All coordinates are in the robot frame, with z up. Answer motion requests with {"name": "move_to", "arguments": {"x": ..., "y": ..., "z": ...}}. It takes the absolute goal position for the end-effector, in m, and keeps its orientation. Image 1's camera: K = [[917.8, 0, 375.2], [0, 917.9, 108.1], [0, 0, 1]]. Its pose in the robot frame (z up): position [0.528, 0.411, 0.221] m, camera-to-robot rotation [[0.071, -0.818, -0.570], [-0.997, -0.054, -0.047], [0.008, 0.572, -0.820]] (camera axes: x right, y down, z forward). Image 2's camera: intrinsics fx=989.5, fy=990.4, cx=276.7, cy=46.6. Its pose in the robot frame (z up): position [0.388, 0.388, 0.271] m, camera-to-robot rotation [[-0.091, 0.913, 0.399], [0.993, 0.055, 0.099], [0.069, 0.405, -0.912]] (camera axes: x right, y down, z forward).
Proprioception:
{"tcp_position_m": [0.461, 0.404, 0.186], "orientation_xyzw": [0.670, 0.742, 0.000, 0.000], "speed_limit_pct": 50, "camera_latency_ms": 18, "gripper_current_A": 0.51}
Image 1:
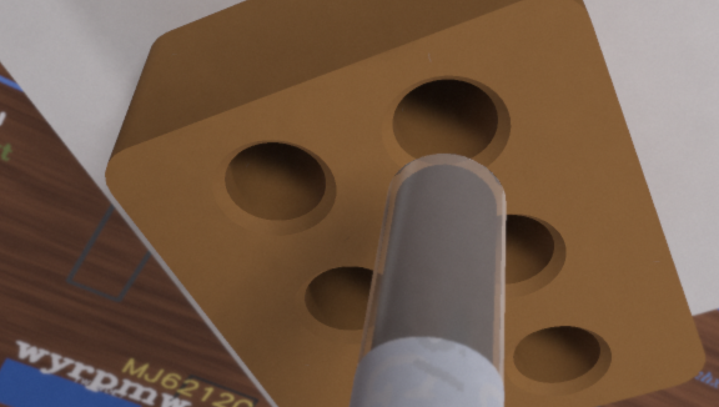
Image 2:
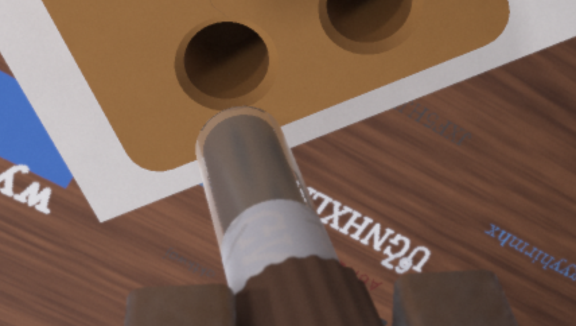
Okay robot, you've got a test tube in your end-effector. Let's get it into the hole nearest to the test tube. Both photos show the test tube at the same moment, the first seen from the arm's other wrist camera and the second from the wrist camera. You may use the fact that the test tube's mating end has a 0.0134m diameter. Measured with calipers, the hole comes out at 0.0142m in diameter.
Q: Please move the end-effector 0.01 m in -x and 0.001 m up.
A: {"name": "move_to", "arguments": {"x": 0.451, "y": 0.404, "z": 0.187}}
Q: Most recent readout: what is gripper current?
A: 0.51 A
